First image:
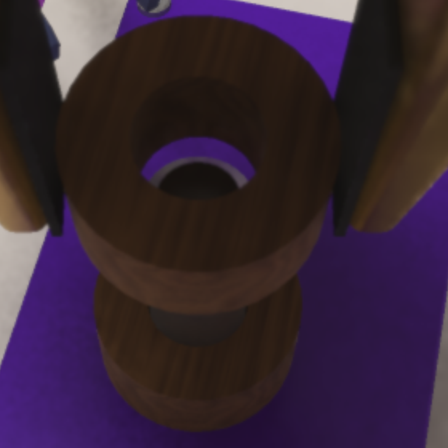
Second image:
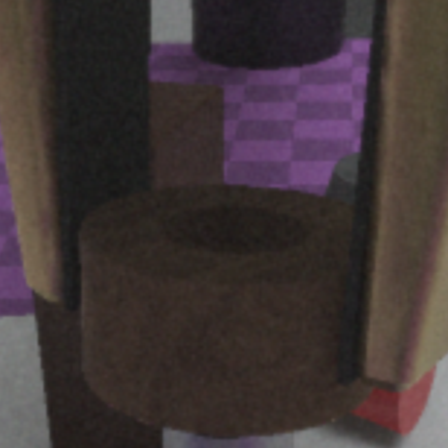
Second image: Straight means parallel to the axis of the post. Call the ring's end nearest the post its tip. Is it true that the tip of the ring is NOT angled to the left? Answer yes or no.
no
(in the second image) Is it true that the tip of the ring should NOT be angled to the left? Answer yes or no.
yes
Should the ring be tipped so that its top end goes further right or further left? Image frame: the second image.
left
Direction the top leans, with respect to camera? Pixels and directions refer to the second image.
Away from the camera.
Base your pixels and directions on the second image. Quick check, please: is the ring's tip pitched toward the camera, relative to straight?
Yes
